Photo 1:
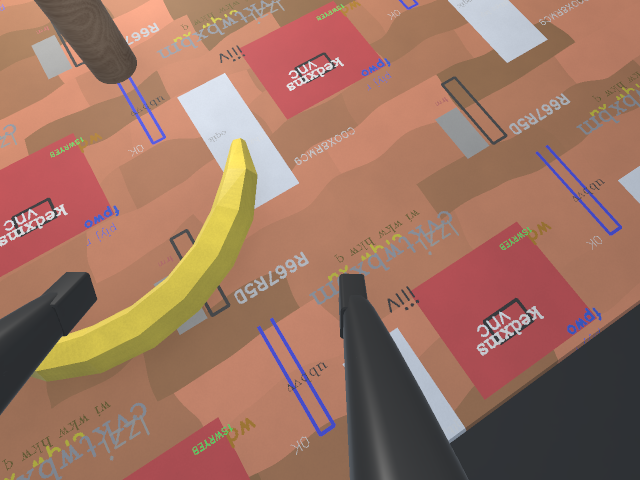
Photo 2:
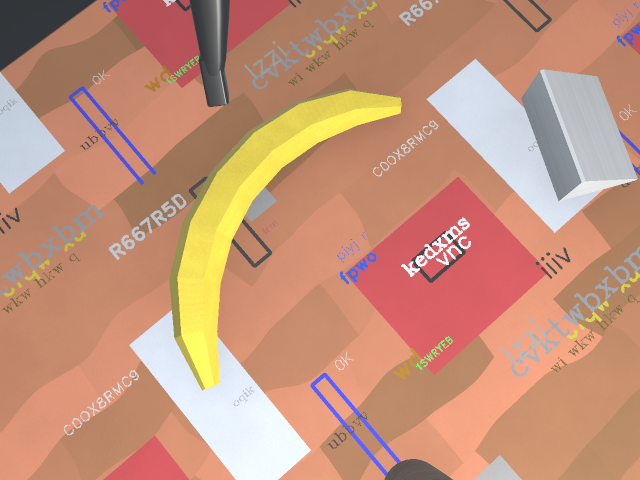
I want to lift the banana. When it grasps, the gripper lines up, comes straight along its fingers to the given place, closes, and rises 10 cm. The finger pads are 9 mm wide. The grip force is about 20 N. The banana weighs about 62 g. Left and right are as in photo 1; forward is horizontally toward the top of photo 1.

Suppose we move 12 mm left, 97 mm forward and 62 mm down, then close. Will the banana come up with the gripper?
No.
